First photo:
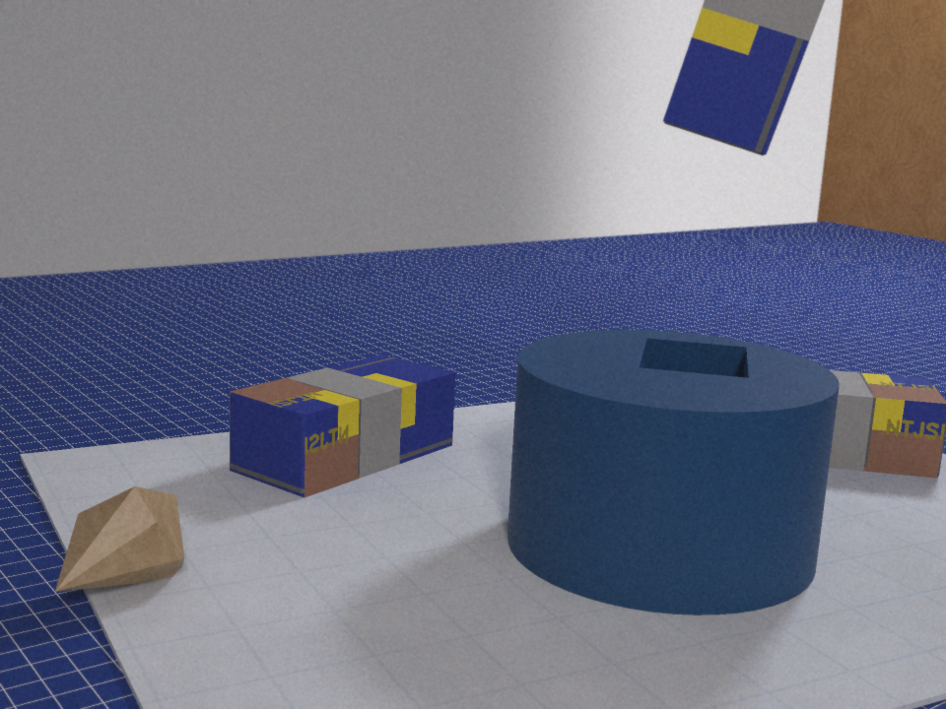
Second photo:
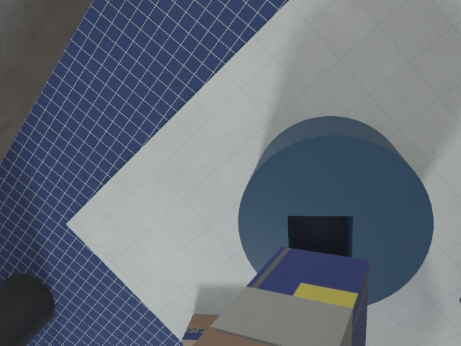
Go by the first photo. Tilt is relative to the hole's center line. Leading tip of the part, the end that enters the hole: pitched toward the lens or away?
Away
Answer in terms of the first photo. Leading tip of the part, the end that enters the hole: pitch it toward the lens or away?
Toward the lens
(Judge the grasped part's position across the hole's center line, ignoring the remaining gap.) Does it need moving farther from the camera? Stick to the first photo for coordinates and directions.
Yes.
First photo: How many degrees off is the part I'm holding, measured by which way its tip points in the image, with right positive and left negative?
-14.5°
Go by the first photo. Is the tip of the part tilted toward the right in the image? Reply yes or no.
no
